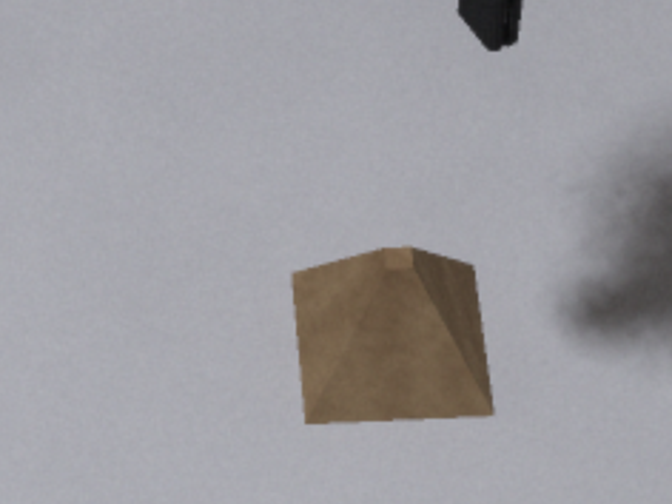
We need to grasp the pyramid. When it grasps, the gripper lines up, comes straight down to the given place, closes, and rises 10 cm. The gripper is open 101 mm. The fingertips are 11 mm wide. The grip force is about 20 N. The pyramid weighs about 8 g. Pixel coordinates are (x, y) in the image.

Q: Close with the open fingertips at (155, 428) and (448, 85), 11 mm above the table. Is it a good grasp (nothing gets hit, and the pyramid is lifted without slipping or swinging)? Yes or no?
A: No
